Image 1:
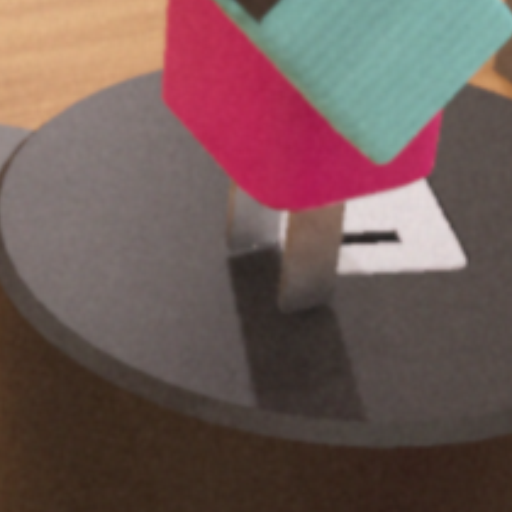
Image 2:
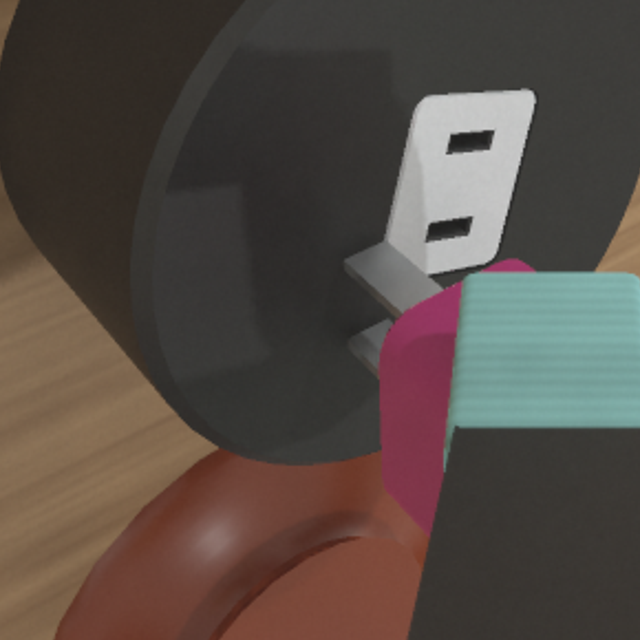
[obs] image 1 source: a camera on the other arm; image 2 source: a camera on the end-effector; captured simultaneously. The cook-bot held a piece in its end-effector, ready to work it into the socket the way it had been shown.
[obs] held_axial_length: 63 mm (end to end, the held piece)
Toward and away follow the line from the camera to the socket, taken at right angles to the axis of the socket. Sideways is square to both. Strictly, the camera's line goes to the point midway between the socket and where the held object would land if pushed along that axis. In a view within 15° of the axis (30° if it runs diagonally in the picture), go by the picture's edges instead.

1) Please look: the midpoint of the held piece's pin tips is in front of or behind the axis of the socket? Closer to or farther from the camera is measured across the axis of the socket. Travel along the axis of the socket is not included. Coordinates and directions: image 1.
in front
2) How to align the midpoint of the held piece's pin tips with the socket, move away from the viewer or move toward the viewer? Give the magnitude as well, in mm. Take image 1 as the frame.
away, 16 mm
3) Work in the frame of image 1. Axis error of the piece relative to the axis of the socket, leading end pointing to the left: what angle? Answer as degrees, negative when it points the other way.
0
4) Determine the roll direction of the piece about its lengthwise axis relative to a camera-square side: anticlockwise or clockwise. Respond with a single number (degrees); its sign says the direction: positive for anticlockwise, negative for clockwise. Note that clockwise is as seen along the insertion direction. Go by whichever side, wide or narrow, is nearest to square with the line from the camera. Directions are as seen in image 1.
32
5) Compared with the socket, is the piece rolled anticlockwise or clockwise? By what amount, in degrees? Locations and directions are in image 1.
anticlockwise, 17°
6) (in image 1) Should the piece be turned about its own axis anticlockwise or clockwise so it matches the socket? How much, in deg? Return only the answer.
clockwise, 17°
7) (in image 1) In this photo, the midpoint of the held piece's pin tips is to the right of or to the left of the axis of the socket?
left
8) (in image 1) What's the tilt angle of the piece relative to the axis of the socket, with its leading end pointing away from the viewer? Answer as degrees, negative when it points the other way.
2
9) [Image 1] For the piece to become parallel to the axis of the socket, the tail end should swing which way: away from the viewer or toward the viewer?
away
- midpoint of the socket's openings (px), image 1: (355, 208)
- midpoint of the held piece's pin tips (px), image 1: (277, 274)
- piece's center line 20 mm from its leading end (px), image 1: (294, 122)
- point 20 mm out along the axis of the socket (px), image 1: (374, 59)
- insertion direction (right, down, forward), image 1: [-0.04, 0.82, 0.56]
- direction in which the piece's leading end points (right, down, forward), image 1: [-0.05, 0.81, 0.59]
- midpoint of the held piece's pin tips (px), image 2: (365, 293)
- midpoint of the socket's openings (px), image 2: (460, 185)
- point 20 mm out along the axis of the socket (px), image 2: (562, 257)
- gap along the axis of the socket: 0 mm
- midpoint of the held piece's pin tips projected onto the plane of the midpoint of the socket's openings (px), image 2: (363, 291)
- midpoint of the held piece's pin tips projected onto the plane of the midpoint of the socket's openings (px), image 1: (277, 277)
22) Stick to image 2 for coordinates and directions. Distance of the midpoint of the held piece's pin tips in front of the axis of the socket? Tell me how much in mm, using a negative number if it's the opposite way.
2
